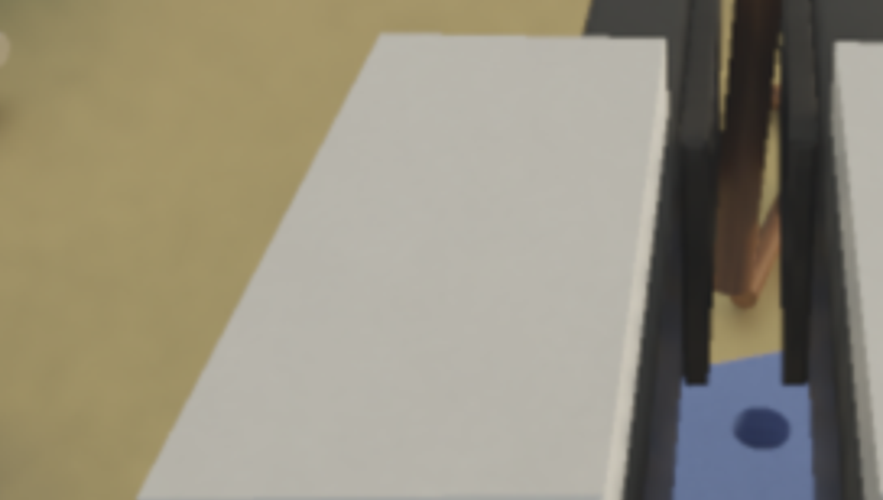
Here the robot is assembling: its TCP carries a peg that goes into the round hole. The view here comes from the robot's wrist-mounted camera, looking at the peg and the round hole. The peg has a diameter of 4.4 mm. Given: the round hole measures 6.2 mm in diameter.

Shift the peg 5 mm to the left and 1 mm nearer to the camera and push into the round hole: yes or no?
No. That move goes the wrong way. Tilt the peg's rear end 3.9 degrees nearer to the camera, pivoting on its bottom. Shift the peg 5 mm to the right and 1 mm nearer to the camera. Then slide it straight in.
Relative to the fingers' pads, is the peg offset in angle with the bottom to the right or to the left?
left
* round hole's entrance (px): (761, 428)
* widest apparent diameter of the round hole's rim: 60 px
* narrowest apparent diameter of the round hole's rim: 43 px
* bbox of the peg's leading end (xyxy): [707, 270, 752, 295]
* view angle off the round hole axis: 45.9 degrees
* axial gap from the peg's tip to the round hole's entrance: 18 mm
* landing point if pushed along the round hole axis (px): (714, 417)
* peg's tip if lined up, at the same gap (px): (780, 293)
